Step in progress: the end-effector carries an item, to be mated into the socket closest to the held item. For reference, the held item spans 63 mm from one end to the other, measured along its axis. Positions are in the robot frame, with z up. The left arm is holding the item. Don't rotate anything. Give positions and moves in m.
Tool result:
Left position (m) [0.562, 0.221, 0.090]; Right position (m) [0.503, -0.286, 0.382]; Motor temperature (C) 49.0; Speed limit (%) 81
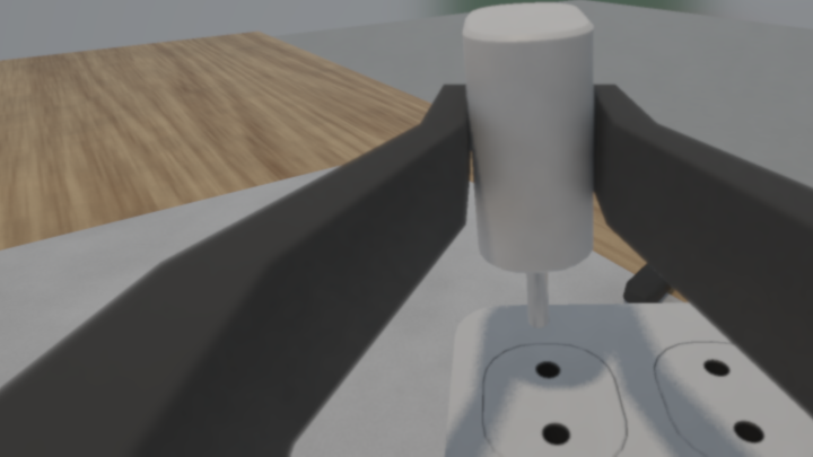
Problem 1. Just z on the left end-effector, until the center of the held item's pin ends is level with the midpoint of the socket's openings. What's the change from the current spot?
[0.000, 0.000, -0.020]

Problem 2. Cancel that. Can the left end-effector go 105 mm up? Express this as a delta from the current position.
[0.000, 0.000, 0.105]
